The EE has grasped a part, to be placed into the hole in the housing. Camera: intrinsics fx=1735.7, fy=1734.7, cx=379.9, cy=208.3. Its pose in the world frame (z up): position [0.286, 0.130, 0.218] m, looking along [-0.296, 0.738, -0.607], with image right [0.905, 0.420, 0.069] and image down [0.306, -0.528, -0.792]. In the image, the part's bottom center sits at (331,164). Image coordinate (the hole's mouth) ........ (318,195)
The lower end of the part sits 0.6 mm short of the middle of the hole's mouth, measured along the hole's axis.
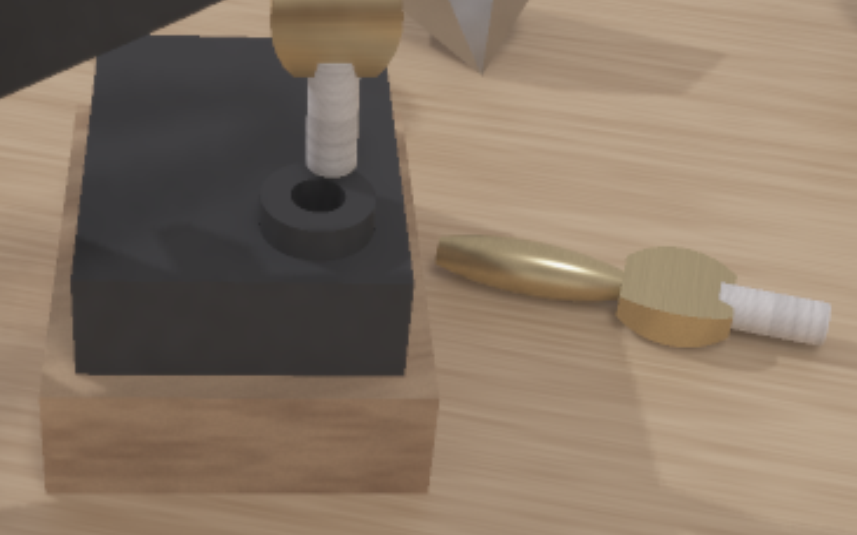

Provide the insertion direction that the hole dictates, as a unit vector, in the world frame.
[0.00, 0.00, -1.00]
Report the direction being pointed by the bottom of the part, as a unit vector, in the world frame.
[0.05, -0.05, -1.00]
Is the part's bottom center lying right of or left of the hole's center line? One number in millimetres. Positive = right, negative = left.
1.8
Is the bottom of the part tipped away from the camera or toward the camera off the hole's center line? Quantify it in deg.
Toward, 4°
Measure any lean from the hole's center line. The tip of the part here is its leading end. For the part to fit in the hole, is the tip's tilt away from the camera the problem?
No
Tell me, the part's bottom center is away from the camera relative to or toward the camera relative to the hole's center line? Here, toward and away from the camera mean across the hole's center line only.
Away
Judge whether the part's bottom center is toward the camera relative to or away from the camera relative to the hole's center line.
Away
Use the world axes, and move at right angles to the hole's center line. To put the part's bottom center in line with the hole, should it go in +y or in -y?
-y
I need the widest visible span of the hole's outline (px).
55 px
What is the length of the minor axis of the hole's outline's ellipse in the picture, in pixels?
33 px
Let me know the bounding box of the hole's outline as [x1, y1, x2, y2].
[290, 179, 345, 212]
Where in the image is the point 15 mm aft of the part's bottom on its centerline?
(333,85)
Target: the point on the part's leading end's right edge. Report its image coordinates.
(355,165)
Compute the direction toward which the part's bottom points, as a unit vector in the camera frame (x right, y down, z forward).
[-0.04, 0.83, 0.55]
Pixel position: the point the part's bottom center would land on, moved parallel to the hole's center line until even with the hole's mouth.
(331,167)
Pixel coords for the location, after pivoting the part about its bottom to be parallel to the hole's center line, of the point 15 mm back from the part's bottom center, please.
(336,88)
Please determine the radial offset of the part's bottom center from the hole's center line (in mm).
8.1 mm
